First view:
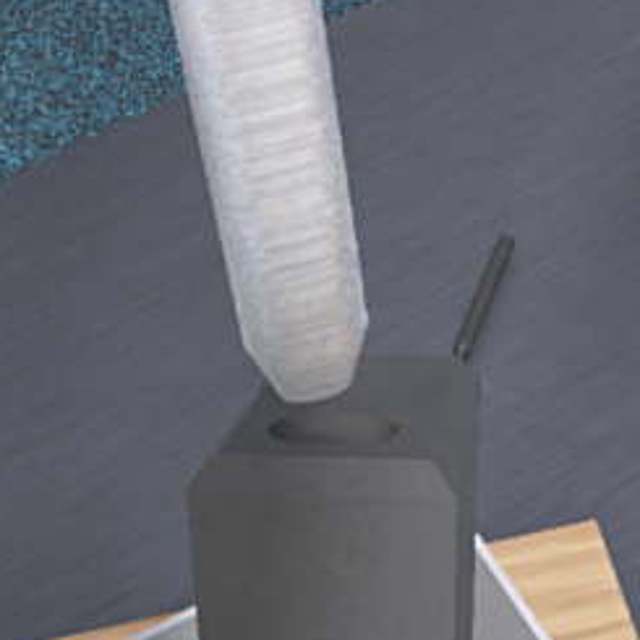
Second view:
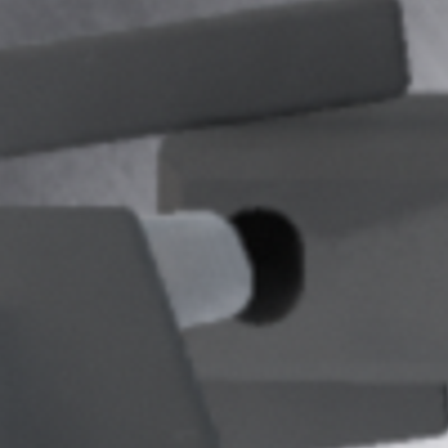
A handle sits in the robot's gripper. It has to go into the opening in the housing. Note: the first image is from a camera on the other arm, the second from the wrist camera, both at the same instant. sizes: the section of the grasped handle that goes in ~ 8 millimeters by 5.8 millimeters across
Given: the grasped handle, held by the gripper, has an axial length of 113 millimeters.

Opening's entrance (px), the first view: (332, 428)
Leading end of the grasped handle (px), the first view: (315, 385)
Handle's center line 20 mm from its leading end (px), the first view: (257, 72)
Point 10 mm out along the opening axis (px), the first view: (329, 280)
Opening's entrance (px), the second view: (258, 266)
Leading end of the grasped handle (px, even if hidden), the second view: (223, 264)
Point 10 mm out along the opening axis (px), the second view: (259, 285)
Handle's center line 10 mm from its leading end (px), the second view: (182, 269)
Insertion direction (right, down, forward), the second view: [0.20, -0.10, 0.97]
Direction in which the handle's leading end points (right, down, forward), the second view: [0.46, -0.01, 0.89]
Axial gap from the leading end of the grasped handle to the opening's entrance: 3.8 mm
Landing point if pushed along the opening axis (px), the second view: (223, 257)
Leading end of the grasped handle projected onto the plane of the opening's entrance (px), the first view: (317, 440)
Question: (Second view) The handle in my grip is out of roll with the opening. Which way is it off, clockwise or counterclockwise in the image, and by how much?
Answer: Counterclockwise, by 23°.
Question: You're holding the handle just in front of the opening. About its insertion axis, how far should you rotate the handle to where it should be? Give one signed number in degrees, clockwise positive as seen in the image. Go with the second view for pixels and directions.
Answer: +23°
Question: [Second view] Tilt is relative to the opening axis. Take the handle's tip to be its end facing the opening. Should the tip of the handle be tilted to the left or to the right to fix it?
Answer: The tip should be tilted to the left.
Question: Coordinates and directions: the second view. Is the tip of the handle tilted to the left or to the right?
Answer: The tip is tilted to the right.
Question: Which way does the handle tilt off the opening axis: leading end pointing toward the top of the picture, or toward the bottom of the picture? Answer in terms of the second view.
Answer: Down
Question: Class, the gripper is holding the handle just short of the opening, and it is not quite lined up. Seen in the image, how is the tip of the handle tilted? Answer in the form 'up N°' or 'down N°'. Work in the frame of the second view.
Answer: down 5°
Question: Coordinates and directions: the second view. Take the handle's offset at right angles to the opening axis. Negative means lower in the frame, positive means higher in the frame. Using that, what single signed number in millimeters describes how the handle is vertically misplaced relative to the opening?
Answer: +0.6 mm
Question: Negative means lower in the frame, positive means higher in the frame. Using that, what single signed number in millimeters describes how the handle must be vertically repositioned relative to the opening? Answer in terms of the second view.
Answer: -0.6 mm
